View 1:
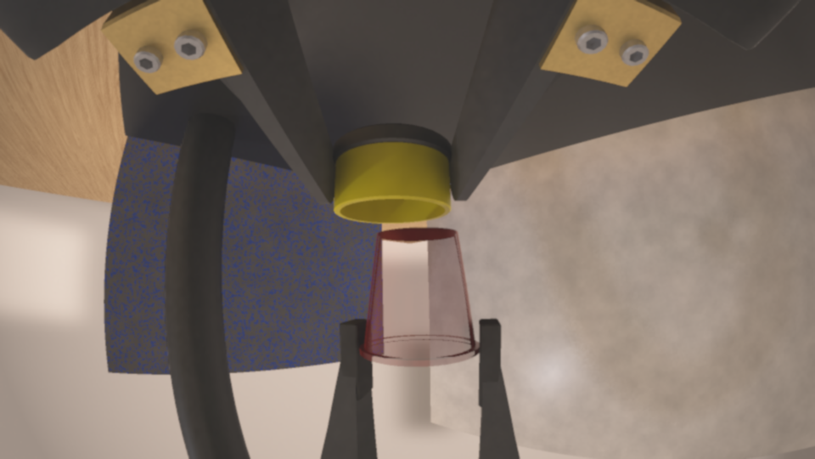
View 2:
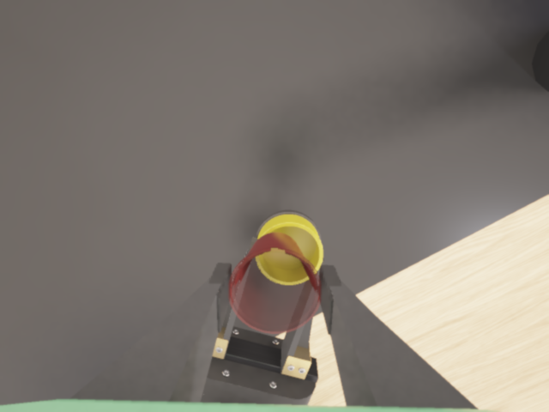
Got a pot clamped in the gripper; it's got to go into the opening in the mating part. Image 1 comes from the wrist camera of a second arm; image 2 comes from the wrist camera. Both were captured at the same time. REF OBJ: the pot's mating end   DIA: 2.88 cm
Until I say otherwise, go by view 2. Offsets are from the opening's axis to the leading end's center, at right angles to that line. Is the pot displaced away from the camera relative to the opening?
No

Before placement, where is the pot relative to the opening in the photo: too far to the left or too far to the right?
It's too far to the left.

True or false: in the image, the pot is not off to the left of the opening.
False

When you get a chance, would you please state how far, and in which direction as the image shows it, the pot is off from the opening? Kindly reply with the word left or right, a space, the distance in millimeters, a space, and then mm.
left 8.1 mm
